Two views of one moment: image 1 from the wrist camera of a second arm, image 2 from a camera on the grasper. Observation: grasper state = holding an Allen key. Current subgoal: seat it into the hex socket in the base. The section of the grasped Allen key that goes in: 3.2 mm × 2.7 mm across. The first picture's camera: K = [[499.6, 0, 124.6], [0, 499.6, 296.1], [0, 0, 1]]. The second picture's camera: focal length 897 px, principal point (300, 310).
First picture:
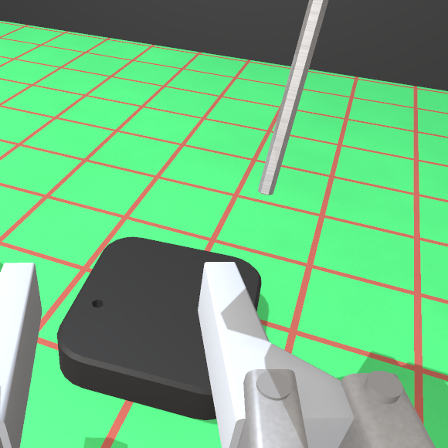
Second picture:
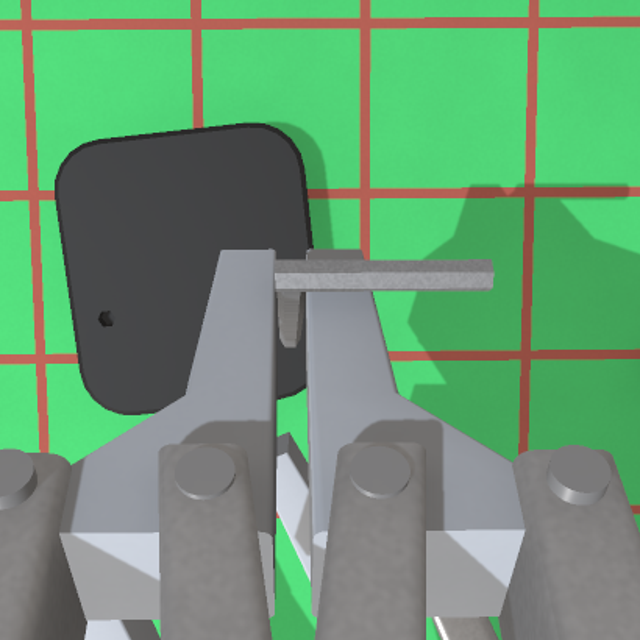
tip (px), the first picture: (265, 193)
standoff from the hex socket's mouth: 43.8 mm
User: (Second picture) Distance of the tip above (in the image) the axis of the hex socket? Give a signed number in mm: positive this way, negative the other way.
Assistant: 2.6
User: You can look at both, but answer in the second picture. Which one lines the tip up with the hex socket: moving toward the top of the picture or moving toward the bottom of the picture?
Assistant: down
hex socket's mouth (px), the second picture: (106, 318)
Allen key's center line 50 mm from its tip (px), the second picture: (291, 282)
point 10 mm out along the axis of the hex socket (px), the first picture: (97, 276)
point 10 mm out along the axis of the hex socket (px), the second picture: (95, 325)
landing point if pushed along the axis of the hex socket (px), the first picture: (229, 339)
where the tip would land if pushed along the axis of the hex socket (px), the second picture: (290, 306)
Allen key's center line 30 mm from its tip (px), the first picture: (310, 28)
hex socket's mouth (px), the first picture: (97, 303)
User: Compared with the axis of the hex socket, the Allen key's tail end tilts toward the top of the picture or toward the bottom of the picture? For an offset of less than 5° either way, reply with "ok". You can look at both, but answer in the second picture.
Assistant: up
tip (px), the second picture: (290, 338)
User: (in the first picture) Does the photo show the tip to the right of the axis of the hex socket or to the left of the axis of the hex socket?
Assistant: right
